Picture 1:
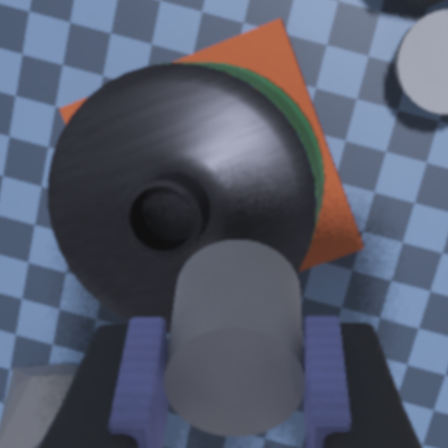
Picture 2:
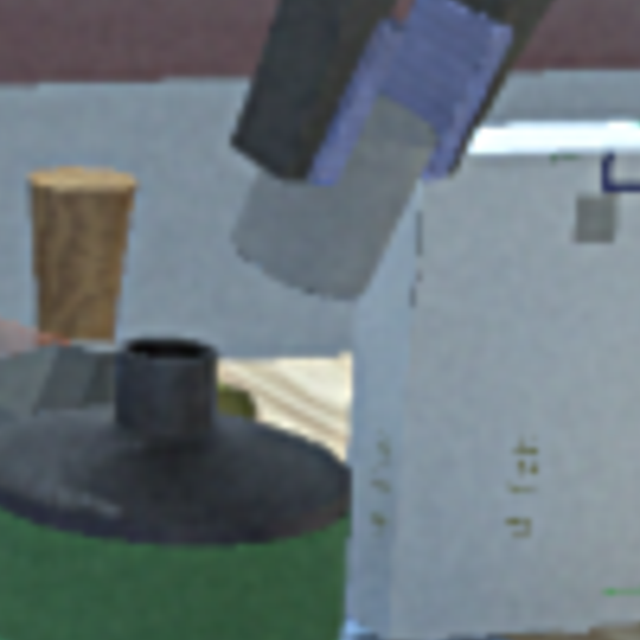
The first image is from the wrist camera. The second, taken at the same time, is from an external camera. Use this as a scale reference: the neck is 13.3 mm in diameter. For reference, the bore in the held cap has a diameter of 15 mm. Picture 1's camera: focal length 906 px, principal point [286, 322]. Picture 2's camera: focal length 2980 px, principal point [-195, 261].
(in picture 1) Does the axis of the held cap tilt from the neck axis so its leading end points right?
no
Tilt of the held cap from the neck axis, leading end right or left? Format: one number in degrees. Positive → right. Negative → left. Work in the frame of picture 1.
-6
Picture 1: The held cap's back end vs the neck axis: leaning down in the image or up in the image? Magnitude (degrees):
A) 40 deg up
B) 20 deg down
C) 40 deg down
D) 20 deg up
B
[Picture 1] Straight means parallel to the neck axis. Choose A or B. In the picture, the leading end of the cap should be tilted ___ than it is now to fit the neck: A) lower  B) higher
A
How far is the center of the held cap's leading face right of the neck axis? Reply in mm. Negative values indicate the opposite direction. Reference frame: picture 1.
14
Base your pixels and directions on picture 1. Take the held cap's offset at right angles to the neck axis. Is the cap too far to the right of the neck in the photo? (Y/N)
Y
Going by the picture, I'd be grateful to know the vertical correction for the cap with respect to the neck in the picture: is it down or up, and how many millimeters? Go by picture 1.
Up, 9 mm
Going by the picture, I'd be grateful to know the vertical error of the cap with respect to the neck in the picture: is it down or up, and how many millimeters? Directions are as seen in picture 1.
Down, 9 mm
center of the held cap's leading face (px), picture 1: [238, 291]
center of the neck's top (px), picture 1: [161, 219]
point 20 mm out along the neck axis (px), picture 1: [131, 242]
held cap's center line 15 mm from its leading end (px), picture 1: [236, 350]
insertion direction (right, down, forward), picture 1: [0.08, -0.28, 0.96]
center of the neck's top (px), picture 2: [168, 348]
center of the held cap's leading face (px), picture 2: [297, 263]
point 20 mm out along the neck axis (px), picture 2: [176, 198]
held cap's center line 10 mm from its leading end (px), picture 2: [328, 196]
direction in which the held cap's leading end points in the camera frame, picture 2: [-0.33, 0.86, 0.38]
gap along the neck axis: 11 mm
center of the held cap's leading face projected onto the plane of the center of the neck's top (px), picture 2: [292, 345]
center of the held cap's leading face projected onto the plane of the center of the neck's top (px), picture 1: [247, 275]
